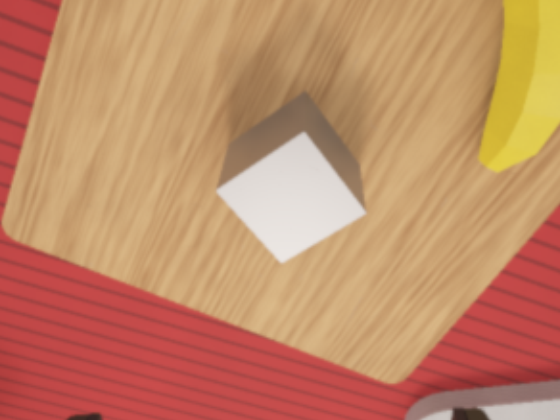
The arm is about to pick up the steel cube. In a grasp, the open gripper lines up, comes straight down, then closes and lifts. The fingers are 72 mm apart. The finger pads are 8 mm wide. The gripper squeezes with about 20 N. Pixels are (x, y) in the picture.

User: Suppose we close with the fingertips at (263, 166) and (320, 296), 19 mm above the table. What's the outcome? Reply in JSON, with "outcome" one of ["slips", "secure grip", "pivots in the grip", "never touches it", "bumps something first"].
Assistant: {"outcome": "bumps something first"}
